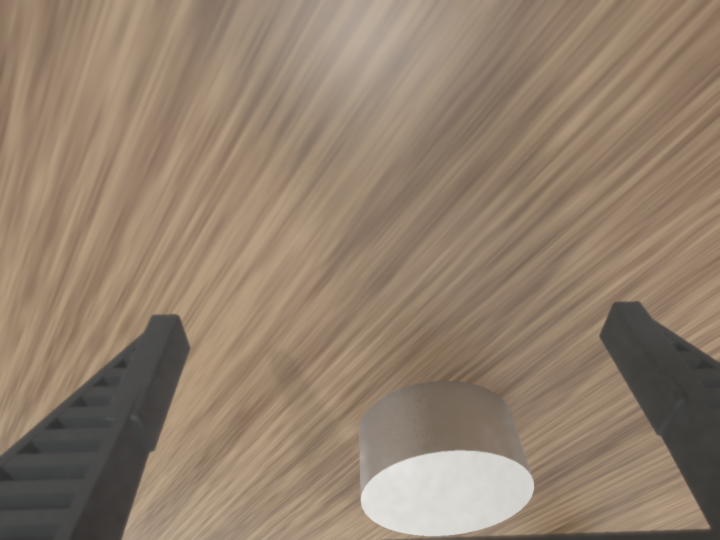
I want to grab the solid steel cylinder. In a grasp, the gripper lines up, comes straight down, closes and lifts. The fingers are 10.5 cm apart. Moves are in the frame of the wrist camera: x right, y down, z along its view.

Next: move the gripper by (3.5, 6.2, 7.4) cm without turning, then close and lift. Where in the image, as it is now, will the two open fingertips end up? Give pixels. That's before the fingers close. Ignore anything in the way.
(340, 460) and (596, 452)

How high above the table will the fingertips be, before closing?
1.4 cm

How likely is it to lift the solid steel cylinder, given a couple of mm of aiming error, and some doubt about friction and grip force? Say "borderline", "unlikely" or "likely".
likely

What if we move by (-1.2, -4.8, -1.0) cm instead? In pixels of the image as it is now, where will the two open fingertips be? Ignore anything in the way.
(116, 126) and (575, 116)

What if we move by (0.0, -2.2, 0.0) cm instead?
(185, 244) and (604, 233)
